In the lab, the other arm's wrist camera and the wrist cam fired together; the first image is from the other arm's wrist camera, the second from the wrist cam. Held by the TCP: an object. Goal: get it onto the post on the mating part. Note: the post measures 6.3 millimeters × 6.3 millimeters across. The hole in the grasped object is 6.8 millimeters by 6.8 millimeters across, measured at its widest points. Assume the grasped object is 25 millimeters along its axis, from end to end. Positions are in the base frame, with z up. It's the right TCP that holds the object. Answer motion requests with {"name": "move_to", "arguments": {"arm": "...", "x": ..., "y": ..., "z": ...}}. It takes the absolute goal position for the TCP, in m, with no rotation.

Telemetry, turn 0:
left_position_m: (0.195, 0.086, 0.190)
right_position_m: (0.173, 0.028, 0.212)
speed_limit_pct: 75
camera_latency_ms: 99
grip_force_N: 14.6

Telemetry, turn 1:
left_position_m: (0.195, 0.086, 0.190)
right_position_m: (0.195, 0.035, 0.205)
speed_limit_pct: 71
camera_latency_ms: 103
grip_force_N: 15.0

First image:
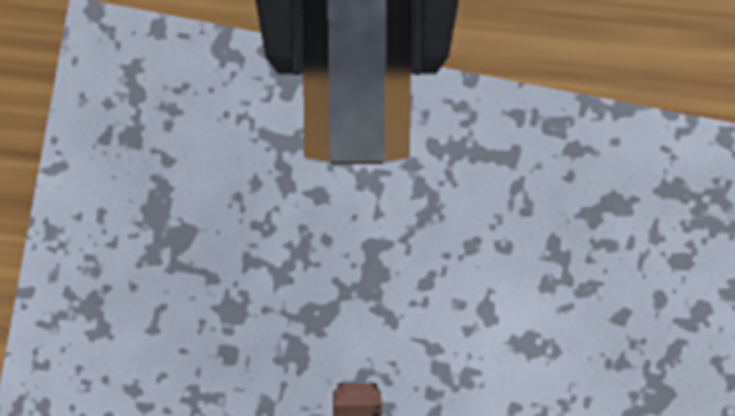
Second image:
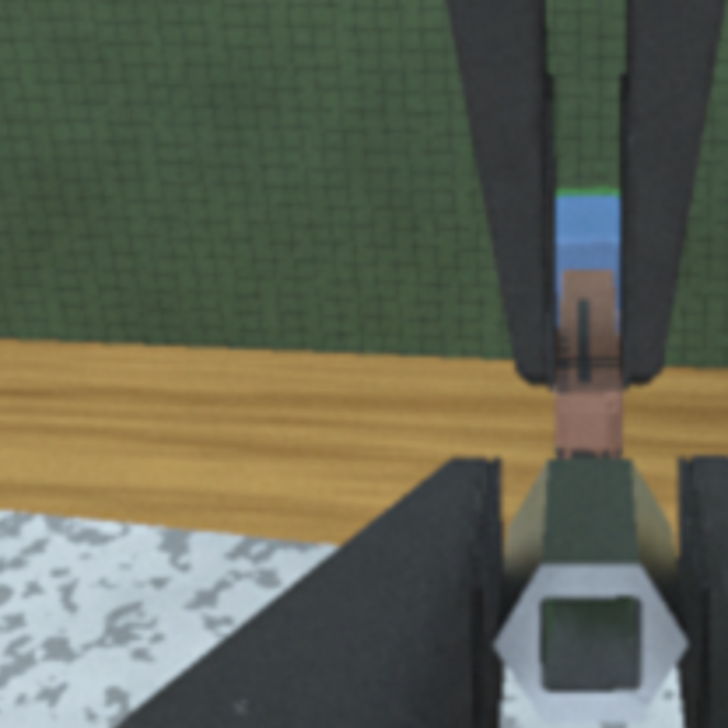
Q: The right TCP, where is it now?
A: (0.195, 0.035, 0.205)
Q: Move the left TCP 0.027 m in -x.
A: {"name": "move_to", "arguments": {"arm": "left", "x": 0.168, "y": 0.086, "z": 0.190}}
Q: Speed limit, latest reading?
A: 71%
